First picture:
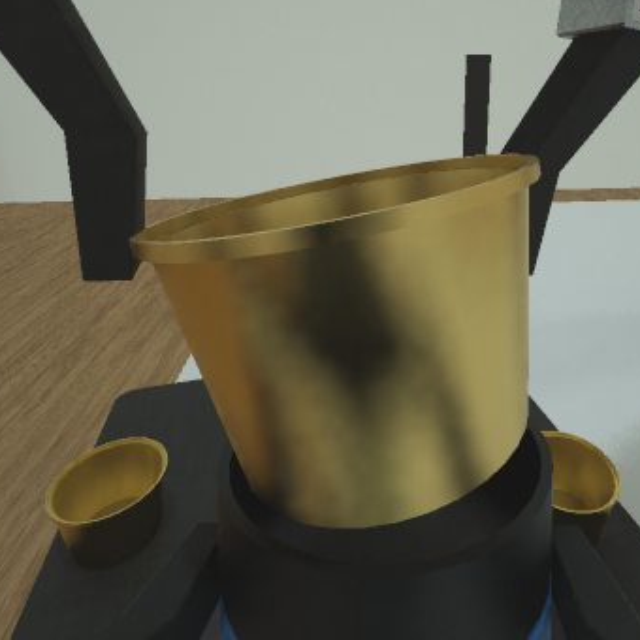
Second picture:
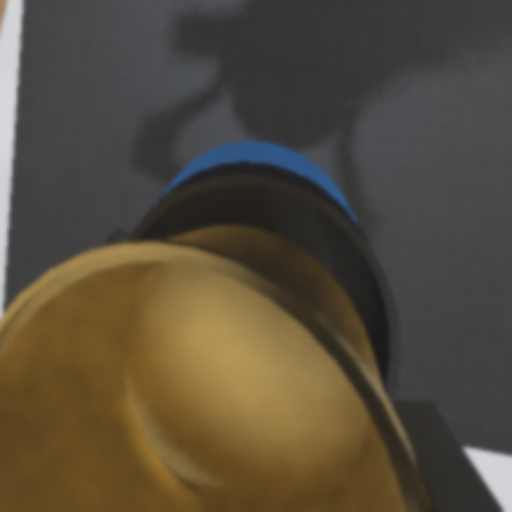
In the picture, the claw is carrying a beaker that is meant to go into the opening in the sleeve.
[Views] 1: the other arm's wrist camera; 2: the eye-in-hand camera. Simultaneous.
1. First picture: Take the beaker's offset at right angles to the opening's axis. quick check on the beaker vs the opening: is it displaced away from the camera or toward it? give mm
toward the camera, 3 mm
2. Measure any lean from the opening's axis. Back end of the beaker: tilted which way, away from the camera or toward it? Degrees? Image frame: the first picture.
Toward the camera, 3°
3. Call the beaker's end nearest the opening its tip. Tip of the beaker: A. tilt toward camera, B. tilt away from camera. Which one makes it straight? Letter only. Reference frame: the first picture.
A
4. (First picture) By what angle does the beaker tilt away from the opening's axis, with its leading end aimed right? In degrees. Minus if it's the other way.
10
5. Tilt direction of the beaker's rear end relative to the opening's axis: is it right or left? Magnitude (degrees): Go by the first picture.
left, 10 deg
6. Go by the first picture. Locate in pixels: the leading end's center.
x=387, y=412
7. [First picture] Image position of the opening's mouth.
x=386, y=439
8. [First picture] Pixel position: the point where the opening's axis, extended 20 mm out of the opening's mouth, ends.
x=386, y=320
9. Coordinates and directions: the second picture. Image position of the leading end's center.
x=240, y=365
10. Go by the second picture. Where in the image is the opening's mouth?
x=247, y=329
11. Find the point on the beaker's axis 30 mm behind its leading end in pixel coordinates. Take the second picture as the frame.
x=180, y=485
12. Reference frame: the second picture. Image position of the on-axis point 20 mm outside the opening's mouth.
x=242, y=391
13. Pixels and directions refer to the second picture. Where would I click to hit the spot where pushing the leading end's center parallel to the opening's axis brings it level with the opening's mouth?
x=241, y=347
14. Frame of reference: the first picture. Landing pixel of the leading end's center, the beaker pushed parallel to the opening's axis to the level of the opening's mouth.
x=387, y=450
